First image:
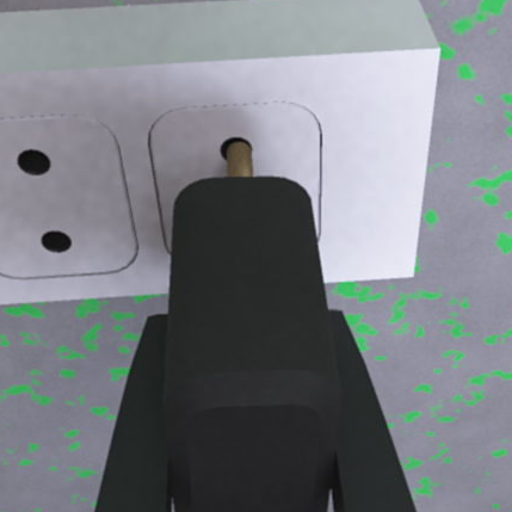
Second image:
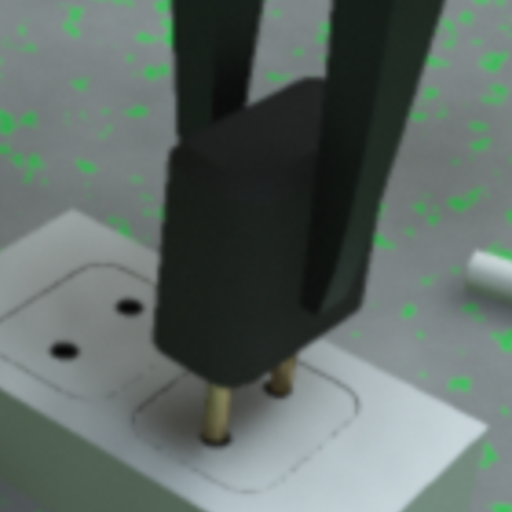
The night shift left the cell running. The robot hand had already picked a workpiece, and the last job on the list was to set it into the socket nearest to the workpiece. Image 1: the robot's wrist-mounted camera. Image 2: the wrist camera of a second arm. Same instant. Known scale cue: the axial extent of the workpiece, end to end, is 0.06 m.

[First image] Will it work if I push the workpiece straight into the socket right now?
Not yet. Twist the workpiece 3 degrees counterclockwise, as seen from its tail end. Then guide it straight in.

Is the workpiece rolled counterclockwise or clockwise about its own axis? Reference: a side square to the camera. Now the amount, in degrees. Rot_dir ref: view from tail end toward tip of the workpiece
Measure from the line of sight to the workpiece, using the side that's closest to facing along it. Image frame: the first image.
2 degrees clockwise
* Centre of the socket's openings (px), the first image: [239, 191]
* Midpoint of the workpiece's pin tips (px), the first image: [239, 191]
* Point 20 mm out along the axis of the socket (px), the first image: [243, 267]
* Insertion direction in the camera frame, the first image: [-0.07, -0.65, 0.76]
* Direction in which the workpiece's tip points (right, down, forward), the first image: [-0.07, -0.65, 0.76]
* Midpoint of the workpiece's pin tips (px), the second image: [247, 411]
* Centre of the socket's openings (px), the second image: [247, 412]
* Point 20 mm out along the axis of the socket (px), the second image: [259, 324]
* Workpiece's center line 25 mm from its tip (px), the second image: [262, 300]
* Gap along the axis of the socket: 0 mm
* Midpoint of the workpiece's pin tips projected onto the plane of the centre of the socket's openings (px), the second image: [247, 412]
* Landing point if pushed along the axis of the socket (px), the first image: [239, 191]

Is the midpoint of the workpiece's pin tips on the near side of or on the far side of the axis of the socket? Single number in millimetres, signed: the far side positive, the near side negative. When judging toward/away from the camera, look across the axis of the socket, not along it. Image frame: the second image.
0

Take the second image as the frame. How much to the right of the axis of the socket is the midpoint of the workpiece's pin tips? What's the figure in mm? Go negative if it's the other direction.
0
